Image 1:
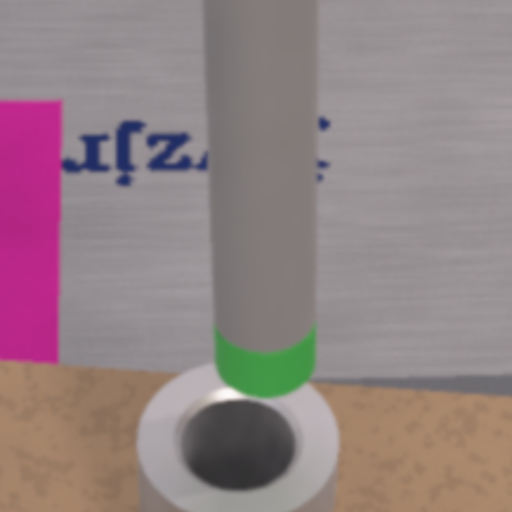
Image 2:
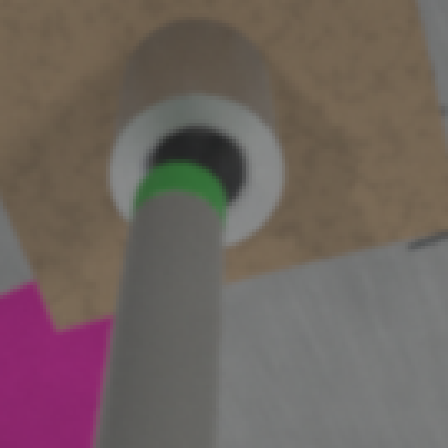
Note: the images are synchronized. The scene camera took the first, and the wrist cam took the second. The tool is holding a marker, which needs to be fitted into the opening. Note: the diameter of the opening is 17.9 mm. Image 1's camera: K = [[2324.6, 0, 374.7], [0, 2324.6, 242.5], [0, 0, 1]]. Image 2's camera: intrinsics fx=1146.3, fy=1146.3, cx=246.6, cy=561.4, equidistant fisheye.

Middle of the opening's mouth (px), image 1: (238, 439)
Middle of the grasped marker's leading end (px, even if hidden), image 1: (265, 364)
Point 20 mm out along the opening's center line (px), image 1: (240, 358)
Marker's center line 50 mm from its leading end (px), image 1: (262, 117)
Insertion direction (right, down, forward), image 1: [-0.06, 0.66, 0.75]
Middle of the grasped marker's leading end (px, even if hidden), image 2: (179, 200)
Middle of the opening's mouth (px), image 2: (196, 175)
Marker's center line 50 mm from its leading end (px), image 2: (162, 381)
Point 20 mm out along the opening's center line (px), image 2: (197, 225)
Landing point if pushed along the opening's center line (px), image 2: (180, 160)
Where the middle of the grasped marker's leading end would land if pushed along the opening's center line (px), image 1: (263, 431)
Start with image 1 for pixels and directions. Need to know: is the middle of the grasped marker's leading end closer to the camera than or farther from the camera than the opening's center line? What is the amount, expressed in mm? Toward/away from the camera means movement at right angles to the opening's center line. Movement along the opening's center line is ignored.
Farther, 1.7 mm
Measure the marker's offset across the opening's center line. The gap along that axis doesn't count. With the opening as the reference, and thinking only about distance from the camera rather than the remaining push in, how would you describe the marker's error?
Further from the camera than the target
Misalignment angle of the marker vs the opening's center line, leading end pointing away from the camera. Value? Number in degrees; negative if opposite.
-3
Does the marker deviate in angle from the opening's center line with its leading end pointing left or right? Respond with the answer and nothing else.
Right
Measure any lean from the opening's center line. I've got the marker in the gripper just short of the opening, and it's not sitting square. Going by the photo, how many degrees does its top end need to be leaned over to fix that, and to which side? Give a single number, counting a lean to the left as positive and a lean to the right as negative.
-2°
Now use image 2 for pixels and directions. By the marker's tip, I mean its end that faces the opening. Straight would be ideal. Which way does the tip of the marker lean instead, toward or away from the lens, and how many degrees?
Toward the lens, 3°
